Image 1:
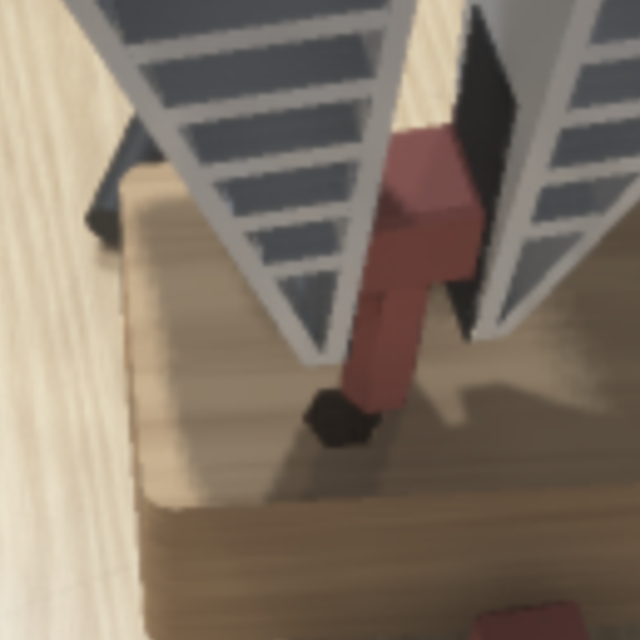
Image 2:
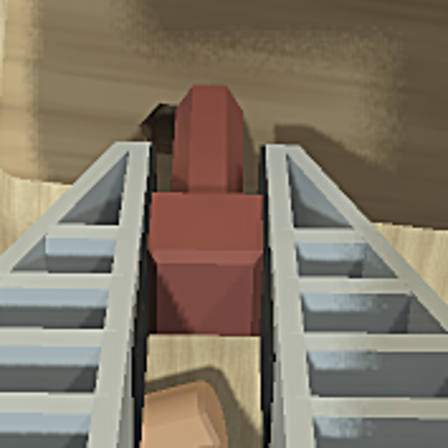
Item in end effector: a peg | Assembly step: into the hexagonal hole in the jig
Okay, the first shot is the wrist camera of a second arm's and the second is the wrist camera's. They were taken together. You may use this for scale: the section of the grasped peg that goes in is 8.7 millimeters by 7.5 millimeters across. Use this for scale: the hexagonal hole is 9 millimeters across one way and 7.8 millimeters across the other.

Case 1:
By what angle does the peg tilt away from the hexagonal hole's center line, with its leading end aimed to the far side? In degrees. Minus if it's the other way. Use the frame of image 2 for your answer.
-1

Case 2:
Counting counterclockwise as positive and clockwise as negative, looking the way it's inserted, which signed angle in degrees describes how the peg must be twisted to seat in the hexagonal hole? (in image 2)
-7°

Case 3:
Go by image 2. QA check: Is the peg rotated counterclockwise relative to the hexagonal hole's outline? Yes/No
Yes

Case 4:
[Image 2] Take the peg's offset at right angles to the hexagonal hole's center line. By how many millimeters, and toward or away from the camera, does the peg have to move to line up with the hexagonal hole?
3.7 mm away from the camera.

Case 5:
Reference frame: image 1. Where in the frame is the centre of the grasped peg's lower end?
(376, 383)

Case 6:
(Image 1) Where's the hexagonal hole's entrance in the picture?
(343, 416)

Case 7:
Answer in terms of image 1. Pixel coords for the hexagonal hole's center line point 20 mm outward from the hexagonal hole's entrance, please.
(356, 308)

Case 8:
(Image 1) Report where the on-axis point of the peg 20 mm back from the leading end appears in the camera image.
(393, 276)

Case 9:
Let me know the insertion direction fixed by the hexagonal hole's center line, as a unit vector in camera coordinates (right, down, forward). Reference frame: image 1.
[0.02, 0.55, 0.84]

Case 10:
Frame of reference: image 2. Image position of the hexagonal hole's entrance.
(173, 130)

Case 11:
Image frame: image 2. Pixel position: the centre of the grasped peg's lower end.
(209, 109)

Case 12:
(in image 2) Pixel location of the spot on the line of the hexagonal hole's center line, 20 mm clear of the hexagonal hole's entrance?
(167, 222)

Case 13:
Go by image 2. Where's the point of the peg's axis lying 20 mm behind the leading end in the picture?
(206, 202)

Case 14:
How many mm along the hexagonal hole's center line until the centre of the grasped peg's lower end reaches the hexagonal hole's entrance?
0.2 mm

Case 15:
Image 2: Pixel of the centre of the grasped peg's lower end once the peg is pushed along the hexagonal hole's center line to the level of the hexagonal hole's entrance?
(209, 108)

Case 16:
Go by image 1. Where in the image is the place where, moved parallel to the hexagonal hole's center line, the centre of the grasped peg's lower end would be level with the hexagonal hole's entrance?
(376, 384)
